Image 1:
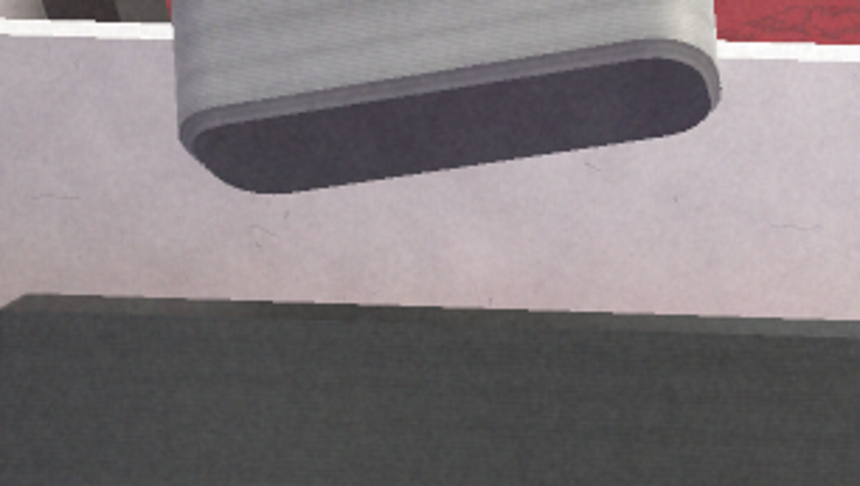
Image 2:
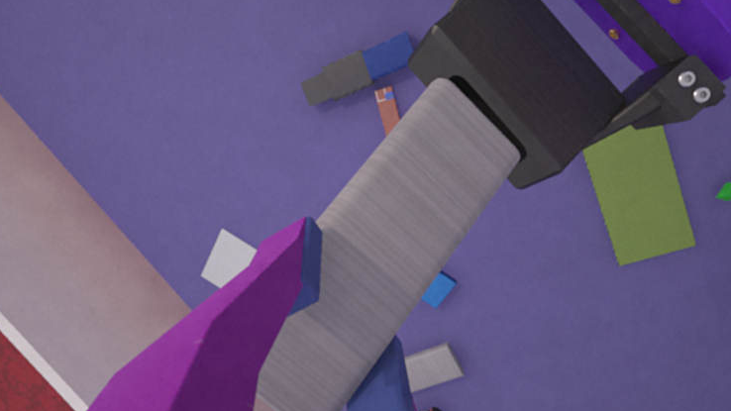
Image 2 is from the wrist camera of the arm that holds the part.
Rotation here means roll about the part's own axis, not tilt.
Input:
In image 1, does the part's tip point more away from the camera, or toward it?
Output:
Toward

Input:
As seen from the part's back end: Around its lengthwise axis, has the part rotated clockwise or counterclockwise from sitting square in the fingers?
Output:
Counterclockwise

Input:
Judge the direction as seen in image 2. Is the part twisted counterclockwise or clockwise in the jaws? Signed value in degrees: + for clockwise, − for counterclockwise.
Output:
-17
